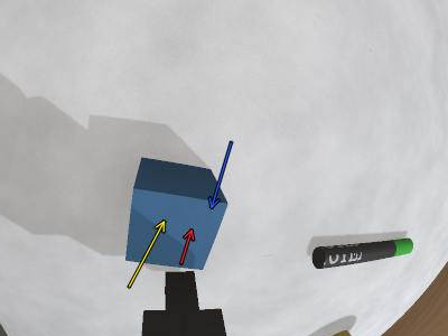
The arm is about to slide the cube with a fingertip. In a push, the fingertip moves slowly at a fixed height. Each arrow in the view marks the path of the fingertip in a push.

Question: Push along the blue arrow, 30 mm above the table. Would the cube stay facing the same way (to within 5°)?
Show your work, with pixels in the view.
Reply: The push goes from (231, 142) to (211, 207).
In the view, it goes mostly down.
The center of mass is at (171, 211). Projected to the push's height, it's at (172, 227).
The push's line passes right of the center of mass.
Pushing down, right of the center of mass, turns it clockwise.
Answer: No.
